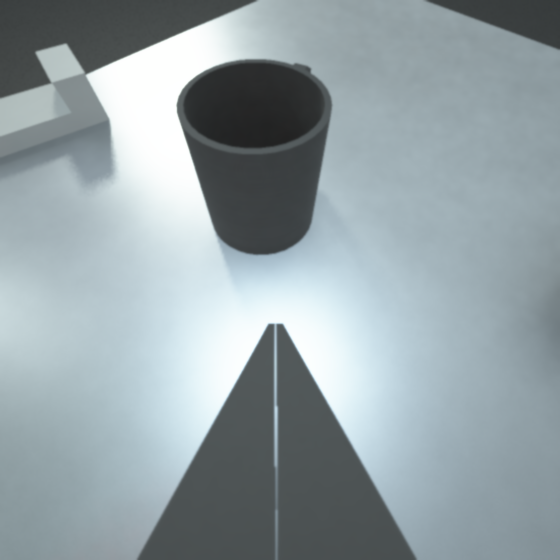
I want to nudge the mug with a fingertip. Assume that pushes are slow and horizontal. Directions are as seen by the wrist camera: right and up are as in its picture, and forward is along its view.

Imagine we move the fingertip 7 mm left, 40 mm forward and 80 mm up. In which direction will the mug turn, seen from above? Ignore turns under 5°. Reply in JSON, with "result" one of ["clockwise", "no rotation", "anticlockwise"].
{"result": "no rotation"}

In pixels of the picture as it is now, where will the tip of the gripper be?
(264, 172)
